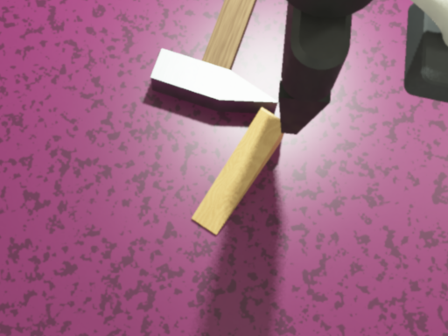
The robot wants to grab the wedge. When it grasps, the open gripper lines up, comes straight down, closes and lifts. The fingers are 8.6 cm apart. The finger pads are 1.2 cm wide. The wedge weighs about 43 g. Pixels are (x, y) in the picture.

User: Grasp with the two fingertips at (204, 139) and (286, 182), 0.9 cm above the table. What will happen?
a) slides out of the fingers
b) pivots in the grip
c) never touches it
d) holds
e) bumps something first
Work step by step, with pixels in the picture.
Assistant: Way in: clear.
The fingers overlap it by 2.3 cm from their tips.
Width at the pads: 2.7 cm
Once gripped, the pads press on it head-on.
Weight: about 43 g
Center of mass: (248, 160), 0.0 cm horizontally from the middle of where it's gripped
The pads can hold that.
Answer: d
